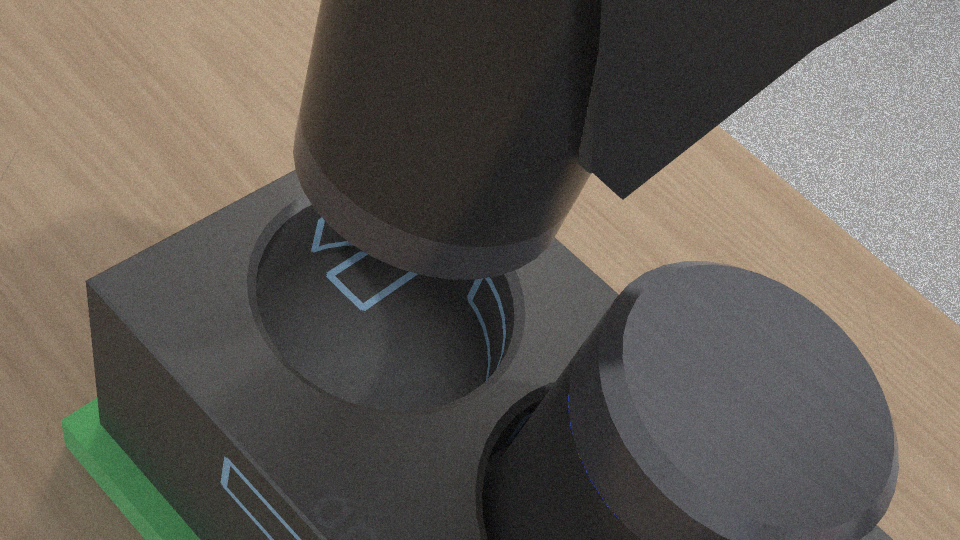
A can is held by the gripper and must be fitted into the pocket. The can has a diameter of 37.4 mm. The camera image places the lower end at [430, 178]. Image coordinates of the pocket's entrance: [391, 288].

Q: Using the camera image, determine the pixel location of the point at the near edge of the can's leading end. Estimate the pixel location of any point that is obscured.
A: [398, 266]

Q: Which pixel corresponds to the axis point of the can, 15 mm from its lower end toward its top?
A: [460, 95]

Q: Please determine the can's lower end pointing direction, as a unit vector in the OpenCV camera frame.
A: [-0.30, 0.61, 0.74]

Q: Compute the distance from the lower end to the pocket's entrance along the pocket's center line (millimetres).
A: 26.1 mm

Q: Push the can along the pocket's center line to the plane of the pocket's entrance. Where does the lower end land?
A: [390, 287]

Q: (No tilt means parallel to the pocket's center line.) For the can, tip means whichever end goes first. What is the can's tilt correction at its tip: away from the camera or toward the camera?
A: The tip needs 2° away from the camera.

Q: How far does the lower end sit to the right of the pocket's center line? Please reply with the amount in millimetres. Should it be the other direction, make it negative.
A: -0.2
